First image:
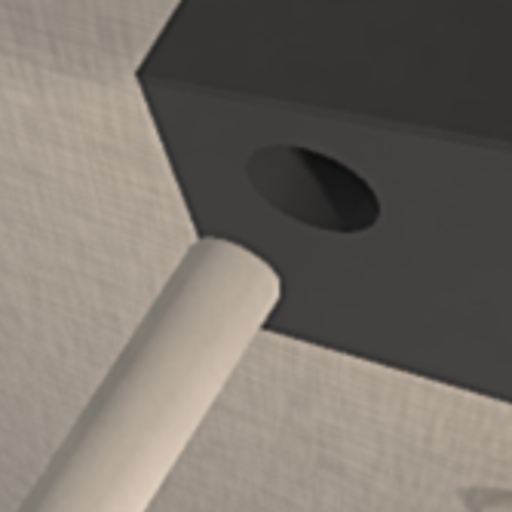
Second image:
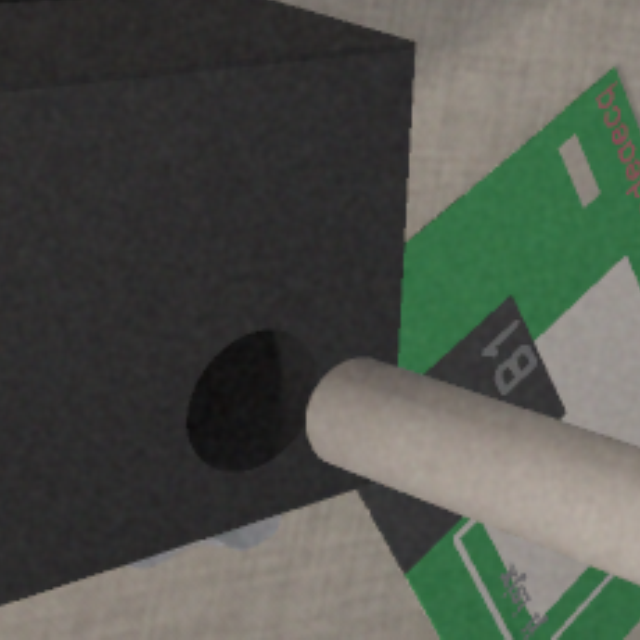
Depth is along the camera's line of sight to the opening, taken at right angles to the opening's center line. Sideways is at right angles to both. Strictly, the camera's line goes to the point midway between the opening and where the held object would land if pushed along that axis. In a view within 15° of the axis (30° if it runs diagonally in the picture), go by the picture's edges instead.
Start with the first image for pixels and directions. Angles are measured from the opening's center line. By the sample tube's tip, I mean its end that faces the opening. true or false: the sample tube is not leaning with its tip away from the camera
true

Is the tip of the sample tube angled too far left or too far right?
Too far right

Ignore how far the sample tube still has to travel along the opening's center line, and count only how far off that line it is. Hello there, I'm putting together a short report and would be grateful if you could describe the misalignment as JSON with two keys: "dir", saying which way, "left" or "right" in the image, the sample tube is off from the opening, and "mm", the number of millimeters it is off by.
{"dir": "left", "mm": 2.7}

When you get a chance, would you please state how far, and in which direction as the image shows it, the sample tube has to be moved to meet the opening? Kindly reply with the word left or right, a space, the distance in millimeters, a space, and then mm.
right 2.7 mm

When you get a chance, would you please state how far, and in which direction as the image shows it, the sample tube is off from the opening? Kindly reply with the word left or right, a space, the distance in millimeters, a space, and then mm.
left 2.7 mm

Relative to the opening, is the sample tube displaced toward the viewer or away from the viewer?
Away from the viewer

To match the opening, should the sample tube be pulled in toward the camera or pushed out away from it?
Pulled in

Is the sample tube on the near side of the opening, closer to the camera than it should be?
No
